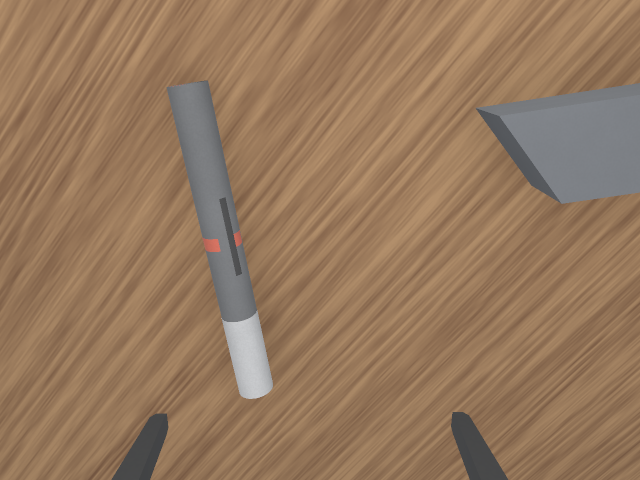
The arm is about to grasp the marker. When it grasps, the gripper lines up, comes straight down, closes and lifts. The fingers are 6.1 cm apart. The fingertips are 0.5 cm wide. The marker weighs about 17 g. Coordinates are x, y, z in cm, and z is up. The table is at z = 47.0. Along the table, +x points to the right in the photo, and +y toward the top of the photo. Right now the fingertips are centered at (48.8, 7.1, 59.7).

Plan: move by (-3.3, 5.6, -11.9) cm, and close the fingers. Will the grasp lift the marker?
Yes.

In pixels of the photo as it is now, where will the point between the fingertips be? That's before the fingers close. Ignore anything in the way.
(224, 102)

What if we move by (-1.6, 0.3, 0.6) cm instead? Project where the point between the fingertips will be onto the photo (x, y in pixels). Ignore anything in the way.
(231, 426)

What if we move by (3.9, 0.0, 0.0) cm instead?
(491, 417)

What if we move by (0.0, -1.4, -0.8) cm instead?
(310, 449)

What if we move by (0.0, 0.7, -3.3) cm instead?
(310, 317)
